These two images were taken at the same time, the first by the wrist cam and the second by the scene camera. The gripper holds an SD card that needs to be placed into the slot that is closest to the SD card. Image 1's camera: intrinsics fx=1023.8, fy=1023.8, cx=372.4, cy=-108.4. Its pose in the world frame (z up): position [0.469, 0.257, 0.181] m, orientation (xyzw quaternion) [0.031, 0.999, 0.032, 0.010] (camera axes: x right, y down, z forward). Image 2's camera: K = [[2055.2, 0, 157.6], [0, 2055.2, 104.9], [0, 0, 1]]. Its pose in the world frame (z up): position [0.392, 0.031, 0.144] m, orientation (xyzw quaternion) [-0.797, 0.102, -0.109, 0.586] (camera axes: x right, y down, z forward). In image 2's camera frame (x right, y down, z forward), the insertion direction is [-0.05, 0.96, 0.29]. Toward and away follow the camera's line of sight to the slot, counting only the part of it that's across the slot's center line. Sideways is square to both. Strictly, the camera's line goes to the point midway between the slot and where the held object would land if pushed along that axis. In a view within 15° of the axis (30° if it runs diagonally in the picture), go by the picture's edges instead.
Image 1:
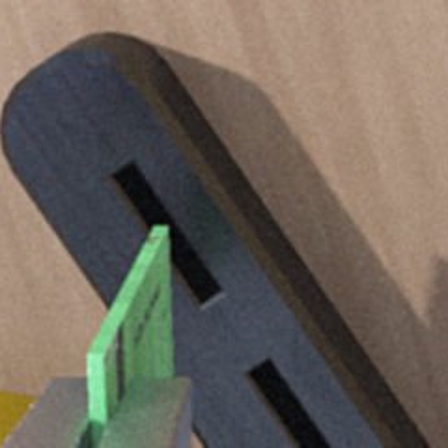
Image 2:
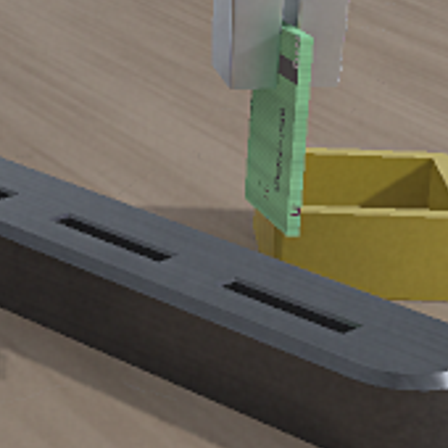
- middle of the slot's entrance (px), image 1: [166, 235]
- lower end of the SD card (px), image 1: [164, 300]
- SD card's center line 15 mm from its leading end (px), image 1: [137, 360]
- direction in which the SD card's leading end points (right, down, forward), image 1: [0.04, -0.16, 0.99]
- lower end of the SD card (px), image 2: [270, 217]
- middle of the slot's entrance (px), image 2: [287, 304]
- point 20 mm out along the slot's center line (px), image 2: [296, 189]
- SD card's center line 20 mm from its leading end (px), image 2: [279, 97]
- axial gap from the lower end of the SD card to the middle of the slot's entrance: 13.6 mm
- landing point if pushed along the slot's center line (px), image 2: [264, 294]
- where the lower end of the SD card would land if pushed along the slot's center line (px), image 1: [182, 262]
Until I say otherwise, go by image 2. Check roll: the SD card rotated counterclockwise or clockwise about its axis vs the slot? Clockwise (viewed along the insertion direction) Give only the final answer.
clockwise
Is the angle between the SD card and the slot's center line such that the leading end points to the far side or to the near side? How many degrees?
6 degrees to the near side
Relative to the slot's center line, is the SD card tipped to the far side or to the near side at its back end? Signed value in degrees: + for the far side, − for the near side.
6
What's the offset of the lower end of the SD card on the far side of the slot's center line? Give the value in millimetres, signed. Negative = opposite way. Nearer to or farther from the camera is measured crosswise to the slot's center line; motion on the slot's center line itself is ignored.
3.4
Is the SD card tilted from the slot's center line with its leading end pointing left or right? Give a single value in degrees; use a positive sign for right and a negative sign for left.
0
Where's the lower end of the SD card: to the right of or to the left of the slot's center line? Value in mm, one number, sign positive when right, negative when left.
-3.8
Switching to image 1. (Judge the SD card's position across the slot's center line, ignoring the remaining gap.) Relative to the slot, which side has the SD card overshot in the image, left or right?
Right
